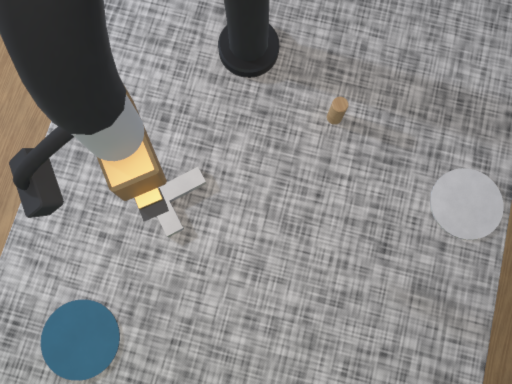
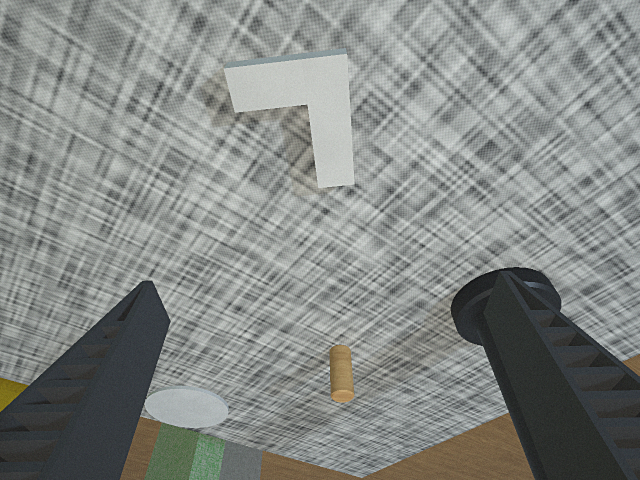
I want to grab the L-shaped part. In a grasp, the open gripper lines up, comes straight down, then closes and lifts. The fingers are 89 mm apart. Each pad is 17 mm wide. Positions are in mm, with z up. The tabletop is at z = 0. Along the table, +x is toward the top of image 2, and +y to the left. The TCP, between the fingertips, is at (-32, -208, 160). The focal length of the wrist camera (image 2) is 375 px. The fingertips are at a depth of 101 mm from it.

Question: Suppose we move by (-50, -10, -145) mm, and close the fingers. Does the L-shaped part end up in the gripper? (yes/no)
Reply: no

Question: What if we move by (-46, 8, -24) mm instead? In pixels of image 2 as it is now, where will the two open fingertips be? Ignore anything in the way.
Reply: (192, 331) and (415, 326)

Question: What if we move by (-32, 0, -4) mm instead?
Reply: (191, 356) and (459, 349)

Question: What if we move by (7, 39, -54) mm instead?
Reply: (95, 179) and (337, 171)

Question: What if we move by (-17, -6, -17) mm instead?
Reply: (210, 298) and (476, 290)
